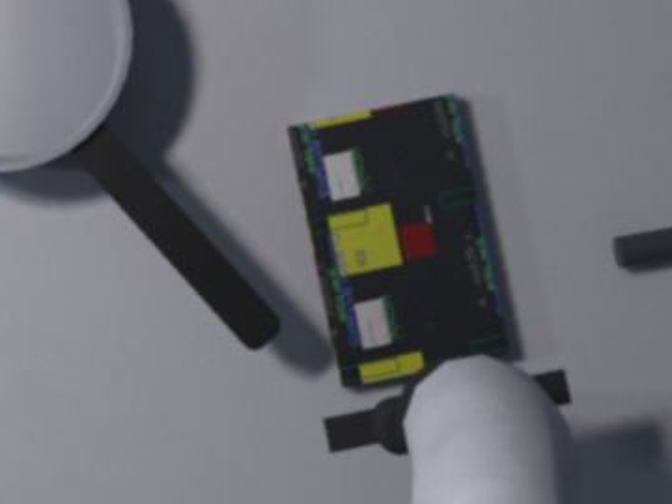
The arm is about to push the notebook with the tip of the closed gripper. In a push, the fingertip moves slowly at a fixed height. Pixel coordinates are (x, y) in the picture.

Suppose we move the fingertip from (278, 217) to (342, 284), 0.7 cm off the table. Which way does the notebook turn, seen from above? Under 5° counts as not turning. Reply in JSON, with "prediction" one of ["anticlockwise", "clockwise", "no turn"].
{"prediction": "anticlockwise"}
